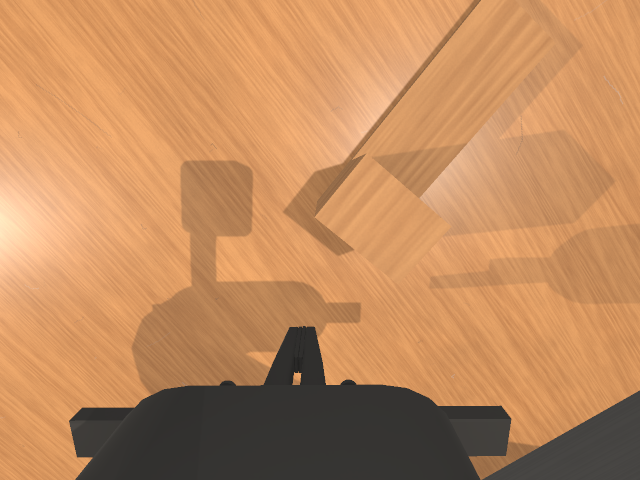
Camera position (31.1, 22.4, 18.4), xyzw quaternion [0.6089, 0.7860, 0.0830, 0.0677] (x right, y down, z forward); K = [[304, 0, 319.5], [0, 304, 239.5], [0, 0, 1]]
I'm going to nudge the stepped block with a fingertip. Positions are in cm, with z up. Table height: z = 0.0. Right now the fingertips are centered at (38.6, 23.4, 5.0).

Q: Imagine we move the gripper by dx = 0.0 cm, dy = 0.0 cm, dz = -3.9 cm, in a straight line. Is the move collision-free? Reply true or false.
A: true

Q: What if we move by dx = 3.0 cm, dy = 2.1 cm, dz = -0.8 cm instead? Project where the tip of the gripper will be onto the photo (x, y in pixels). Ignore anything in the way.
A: (327, 384)

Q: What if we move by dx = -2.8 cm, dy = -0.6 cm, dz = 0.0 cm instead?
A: (305, 276)

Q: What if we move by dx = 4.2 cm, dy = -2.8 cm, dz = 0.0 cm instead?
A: (230, 394)

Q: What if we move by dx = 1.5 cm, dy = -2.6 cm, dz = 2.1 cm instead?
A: (231, 376)

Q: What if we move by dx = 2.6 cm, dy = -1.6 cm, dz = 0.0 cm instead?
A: (259, 372)

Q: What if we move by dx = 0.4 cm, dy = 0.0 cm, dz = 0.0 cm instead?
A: (300, 339)

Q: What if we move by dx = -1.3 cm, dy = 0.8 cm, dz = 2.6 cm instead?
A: (326, 343)

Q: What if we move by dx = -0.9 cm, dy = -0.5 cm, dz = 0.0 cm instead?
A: (296, 313)
